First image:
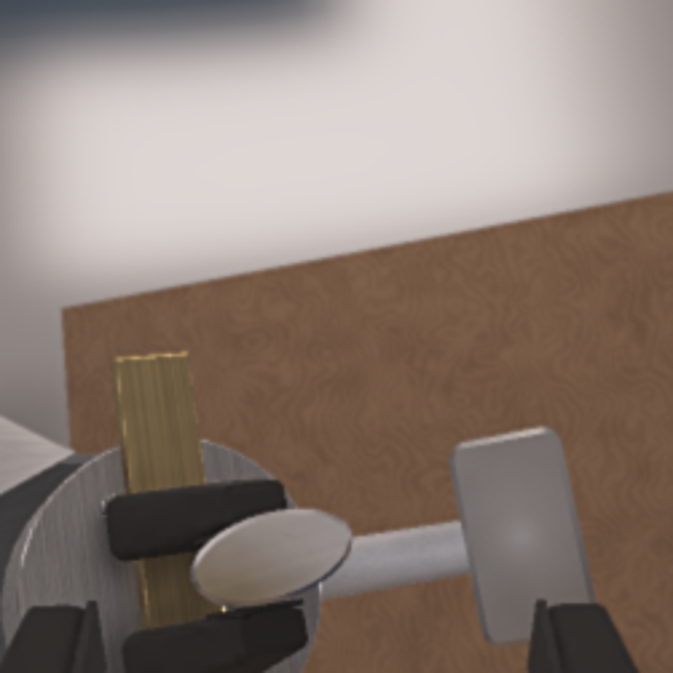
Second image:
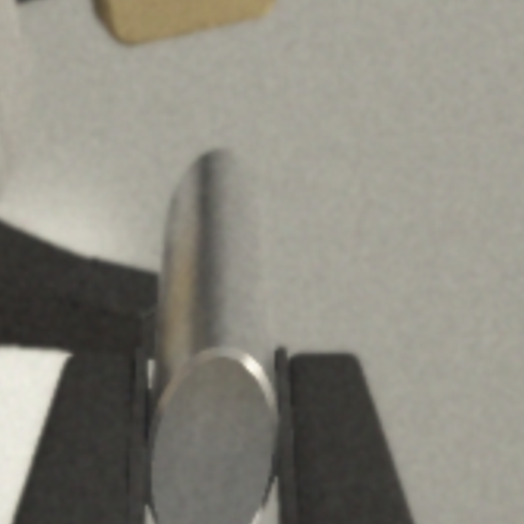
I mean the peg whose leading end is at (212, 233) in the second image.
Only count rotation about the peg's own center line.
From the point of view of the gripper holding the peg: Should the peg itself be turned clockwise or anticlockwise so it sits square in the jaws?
Anticlockwise

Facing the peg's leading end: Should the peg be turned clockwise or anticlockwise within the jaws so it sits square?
Clockwise

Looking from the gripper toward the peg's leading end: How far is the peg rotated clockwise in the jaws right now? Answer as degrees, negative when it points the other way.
7
